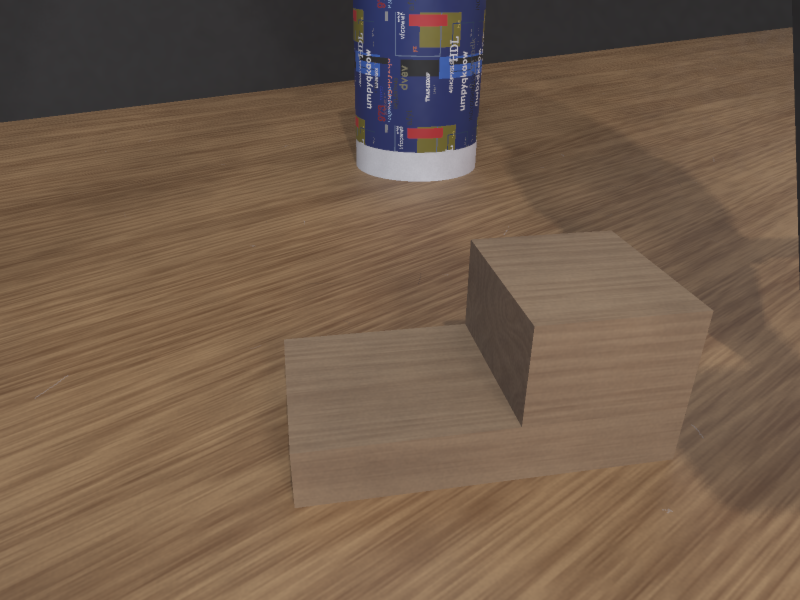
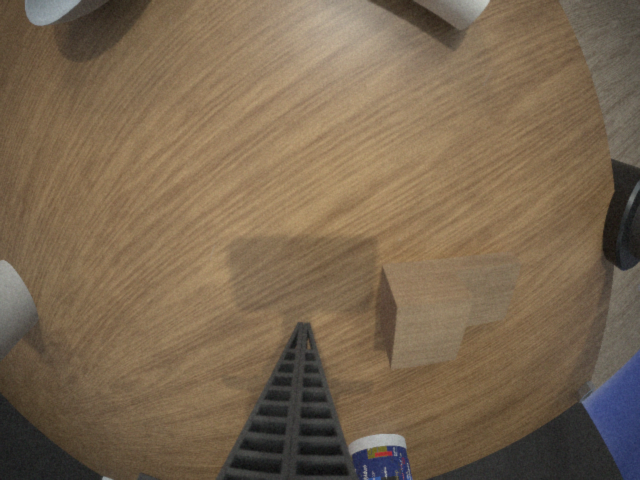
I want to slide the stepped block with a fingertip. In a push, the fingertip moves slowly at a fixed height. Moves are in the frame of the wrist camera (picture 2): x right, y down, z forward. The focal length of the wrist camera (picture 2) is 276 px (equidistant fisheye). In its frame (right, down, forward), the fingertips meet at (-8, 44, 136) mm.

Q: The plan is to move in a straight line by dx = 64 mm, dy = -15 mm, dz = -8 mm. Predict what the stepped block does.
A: It slides, and turns clockwise by about 15° (seen from above).
